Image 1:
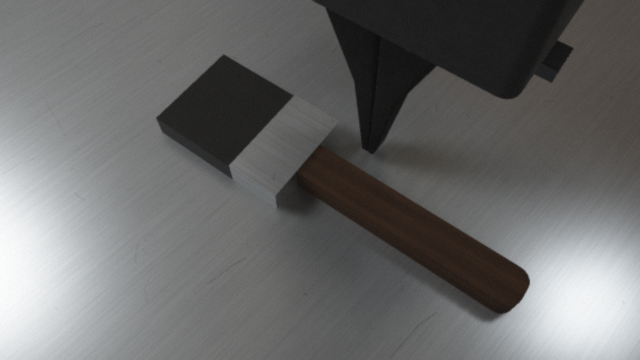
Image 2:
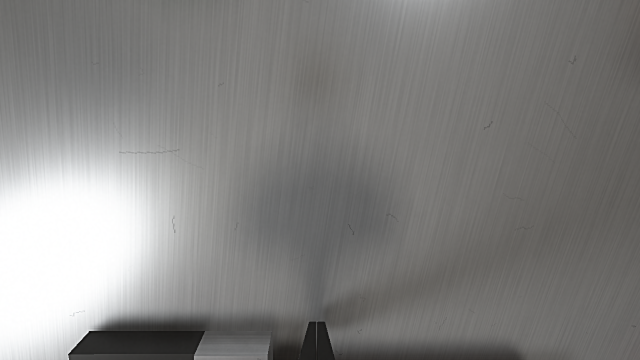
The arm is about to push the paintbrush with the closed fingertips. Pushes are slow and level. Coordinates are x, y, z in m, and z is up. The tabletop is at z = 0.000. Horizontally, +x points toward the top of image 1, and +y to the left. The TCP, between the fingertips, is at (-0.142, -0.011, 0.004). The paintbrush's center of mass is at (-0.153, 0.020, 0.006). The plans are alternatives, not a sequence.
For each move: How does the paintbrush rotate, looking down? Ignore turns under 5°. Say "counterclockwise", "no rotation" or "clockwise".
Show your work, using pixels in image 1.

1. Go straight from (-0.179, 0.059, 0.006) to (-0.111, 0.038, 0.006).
Center of mass: (307, 163)
Path: (216, 217) to (272, 92)
Looking along the push, its line passes 0.029 m left of the center of mass.
Pushing on the left turns it clockwise.
Answer: clockwise

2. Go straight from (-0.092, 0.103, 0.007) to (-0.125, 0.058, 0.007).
Center of mass: (307, 163)
Path: (146, 59) to (229, 113)
Looking along the push, its line passes 0.001 m right of the center of mass.
That leaves almost no lever to turn it.
Answer: no rotation

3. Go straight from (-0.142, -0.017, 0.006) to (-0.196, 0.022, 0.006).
Center of mass: (307, 163)
Path: (386, 144) to (301, 251)
Looking along the push, its line passes 0.024 m left of the center of mass.
Pushing on the left turns it clockwise.
Answer: clockwise

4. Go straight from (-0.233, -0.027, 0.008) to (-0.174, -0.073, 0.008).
Center of mass: (307, 163)
Path: (427, 341) to (519, 203)
Looking along the push, its line passes 0.087 m right of the center of mass.
Pushing on the right turns it counterclockwise.
Answer: counterclockwise

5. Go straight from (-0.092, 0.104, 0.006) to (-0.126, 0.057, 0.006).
Center of mass: (307, 163)
Path: (144, 62) to (230, 116)
The line of the push goes through the center of mass.
That leaves almost no lever to turn it.
Answer: no rotation
